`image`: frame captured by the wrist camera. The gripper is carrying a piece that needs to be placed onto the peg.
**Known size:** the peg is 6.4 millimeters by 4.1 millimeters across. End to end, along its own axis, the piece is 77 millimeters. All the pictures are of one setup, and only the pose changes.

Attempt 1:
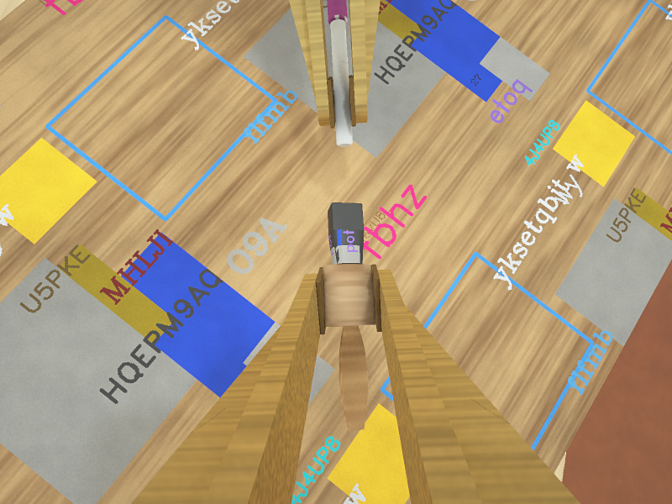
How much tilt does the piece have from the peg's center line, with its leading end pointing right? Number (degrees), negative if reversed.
0
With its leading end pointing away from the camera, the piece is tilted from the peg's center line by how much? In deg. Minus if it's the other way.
0

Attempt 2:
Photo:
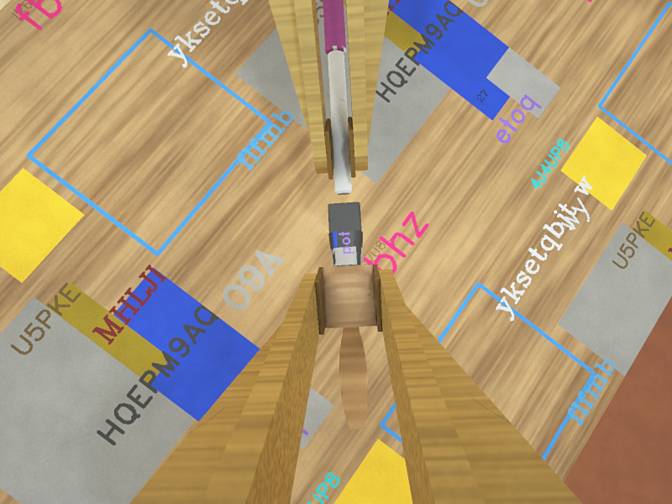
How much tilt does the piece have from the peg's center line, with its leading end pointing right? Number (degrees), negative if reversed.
0
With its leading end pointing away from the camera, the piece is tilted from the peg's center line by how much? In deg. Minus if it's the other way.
0

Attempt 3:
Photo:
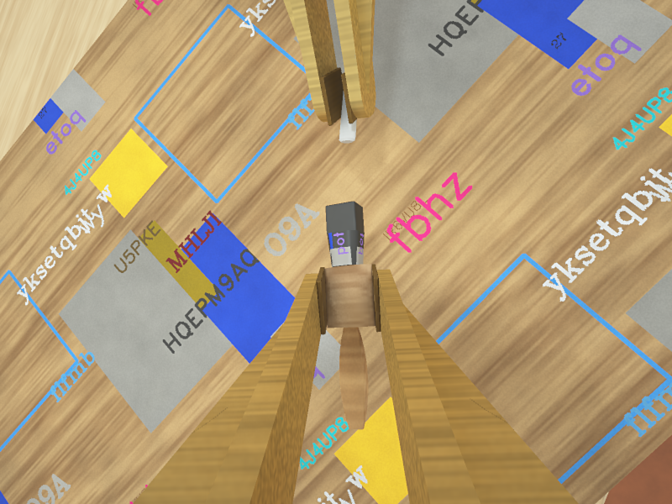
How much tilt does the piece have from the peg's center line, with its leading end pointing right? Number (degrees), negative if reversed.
-8
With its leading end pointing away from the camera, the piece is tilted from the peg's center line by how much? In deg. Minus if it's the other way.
3

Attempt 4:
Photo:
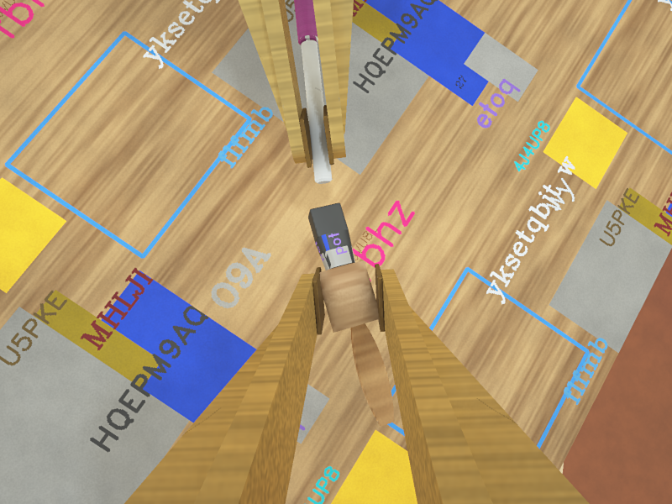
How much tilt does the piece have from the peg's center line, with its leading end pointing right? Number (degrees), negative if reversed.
-10
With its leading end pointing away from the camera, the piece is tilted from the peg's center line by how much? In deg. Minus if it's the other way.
1

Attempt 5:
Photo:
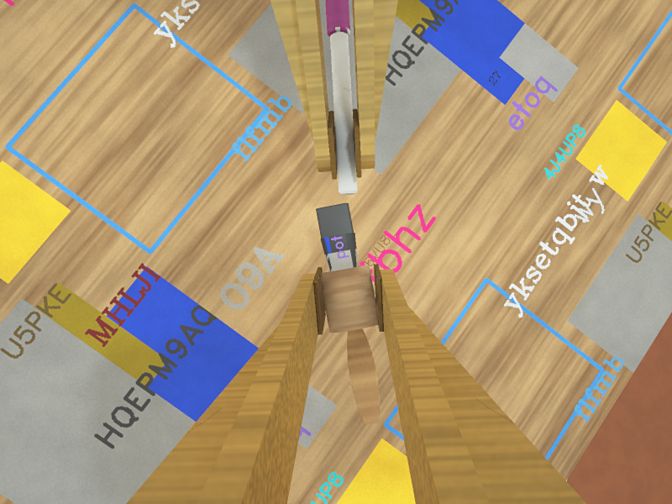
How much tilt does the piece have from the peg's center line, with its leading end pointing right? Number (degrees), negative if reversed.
-7
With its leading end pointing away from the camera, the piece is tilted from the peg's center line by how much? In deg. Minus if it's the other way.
-4

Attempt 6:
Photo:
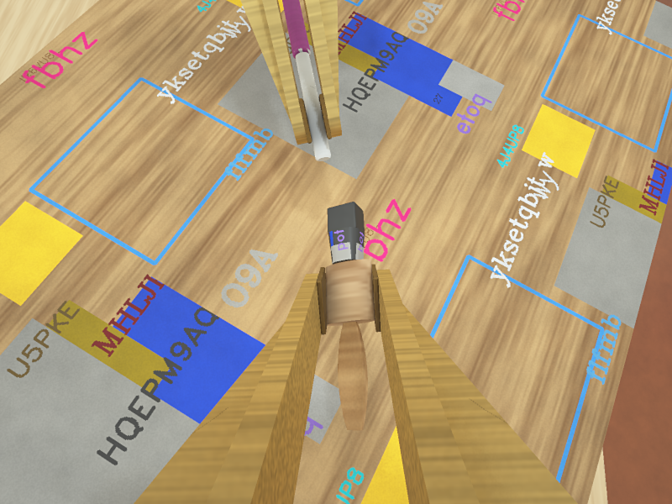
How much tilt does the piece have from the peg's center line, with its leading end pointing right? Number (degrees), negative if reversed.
9

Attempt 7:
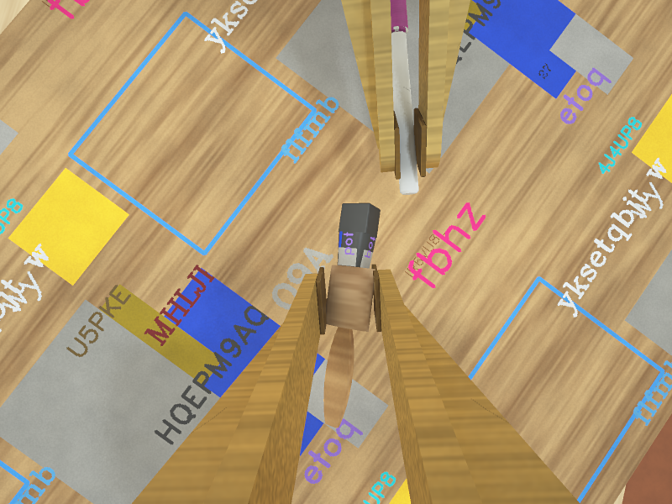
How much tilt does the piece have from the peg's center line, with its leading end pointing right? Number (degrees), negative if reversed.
11
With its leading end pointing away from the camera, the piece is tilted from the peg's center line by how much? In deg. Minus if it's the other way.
2

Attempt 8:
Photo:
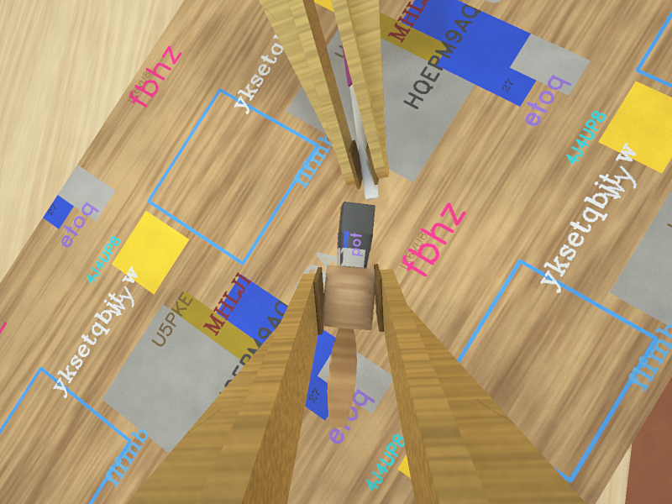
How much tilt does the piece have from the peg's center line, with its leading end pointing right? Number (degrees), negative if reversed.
13
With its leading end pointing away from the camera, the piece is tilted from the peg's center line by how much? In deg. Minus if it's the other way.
-4
